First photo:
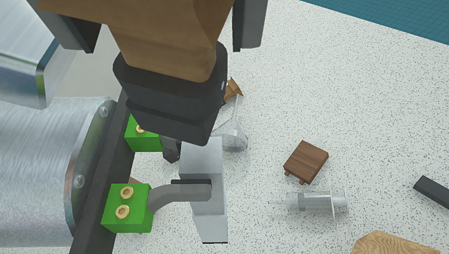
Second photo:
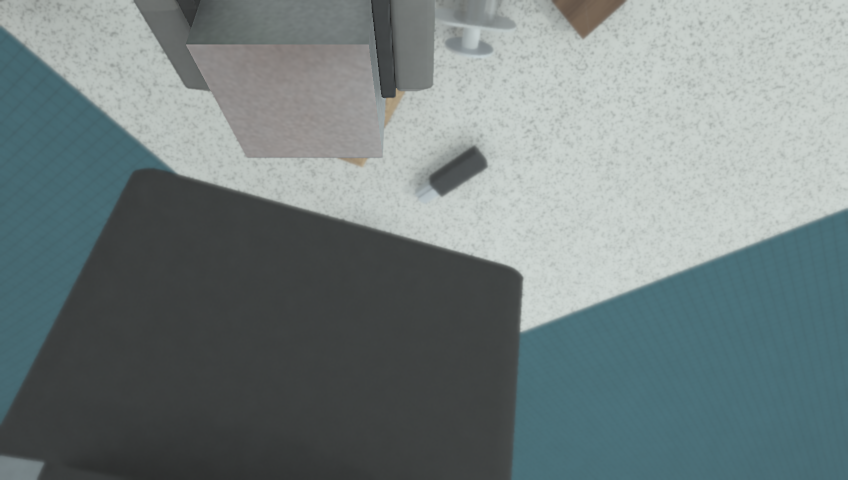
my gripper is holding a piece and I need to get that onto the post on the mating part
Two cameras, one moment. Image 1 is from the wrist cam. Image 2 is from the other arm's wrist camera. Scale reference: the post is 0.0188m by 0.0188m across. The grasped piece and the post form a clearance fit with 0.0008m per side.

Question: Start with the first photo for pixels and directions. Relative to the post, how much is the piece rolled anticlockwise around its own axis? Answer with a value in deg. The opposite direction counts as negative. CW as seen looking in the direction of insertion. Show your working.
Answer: Across its leading end, its midline runs from (153, 100) to (217, 117)
Matched to the post, that would run from (150, 109) to (218, 108)
So it's rolled about 17° clockwise
Final answer: -17
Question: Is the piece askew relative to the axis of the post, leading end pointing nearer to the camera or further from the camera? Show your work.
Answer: If it were straight, the piece would be seen about 41° from end-on
It's seen about 33° from end-on
Its tail end leans 41 - 33 = 8° nearer to the camera, so its leading end points further from the camera
Final answer: further
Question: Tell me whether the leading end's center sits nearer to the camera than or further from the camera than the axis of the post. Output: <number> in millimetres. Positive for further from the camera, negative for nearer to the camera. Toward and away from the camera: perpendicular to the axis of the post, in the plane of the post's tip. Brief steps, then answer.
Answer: The first photo: leading end at (184, 108), post at (201, 154)
The second photo: leading end at (324, 283), post at (298, 109)
Let g be the gap along the axis, d the offset away from the first photo's camera, and s the offset to the right in the first photo
s ≈ -2.9 mm
In the first photo it looks 18.5 mm out along the axis: 0.5 g + 0.86 d + 0.02 s = 18.5
In the second photo it looks 14.1 mm out along the axis: 0.75 g - 0.36 d + 0.56 s = 14.1
Solving: g = 24.5 mm, d = 7.3 mm
Final answer: 7.3
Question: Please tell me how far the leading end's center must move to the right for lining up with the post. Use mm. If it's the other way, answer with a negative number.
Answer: 2.9
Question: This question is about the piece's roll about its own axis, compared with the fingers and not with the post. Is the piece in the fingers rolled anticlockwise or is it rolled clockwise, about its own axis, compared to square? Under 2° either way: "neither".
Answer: clockwise
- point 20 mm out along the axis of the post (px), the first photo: (196, 128)
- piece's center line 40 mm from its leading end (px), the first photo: (161, 23)
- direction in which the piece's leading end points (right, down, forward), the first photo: [0.00, 0.46, 0.89]
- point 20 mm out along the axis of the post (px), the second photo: (274, 259)
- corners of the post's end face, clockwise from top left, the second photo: (185, 44), (368, 44), (382, 157), (246, 157)
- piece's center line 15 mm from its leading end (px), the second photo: (275, 471)
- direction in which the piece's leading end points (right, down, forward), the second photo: [0.15, -0.88, 0.45]
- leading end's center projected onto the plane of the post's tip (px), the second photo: (346, 81)
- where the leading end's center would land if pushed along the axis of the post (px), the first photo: (192, 142)
